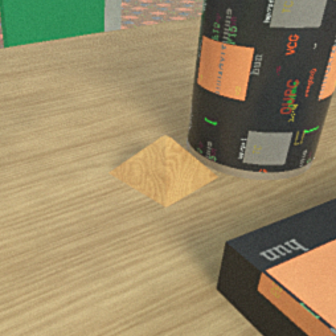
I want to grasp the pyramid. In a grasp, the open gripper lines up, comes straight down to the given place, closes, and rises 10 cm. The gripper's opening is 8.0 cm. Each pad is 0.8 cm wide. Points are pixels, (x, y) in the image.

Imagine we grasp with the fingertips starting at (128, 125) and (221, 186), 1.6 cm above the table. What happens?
It slips out of the fingers as they lift.
